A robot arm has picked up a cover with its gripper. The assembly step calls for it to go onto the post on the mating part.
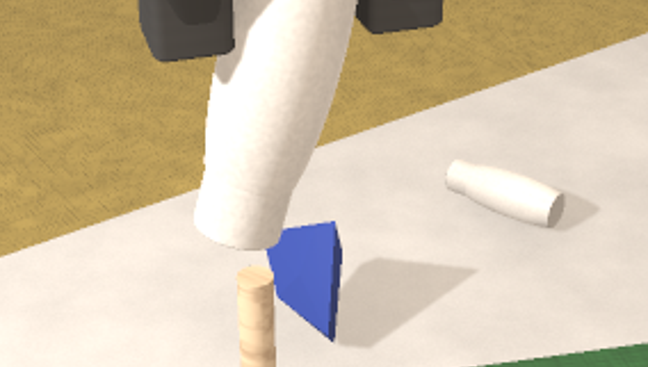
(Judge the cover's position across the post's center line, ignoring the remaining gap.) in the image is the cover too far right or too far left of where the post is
too far left
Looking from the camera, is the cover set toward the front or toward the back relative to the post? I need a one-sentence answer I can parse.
It is set toward the front.
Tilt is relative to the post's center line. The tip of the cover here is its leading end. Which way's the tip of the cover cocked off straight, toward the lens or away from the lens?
Toward
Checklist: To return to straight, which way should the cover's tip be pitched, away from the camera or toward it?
The tip should be pitched 5° away from the camera.
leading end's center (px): [236, 229]
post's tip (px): [255, 276]
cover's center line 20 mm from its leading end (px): [271, 93]
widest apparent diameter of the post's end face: 37 px
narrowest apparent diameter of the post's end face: 21 px
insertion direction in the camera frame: [0.03, 0.86, 0.51]
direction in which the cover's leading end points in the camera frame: [-0.23, 0.88, 0.41]
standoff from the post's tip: 12 mm
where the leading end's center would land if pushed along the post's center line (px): [239, 300]
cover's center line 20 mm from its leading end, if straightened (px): [230, 95]
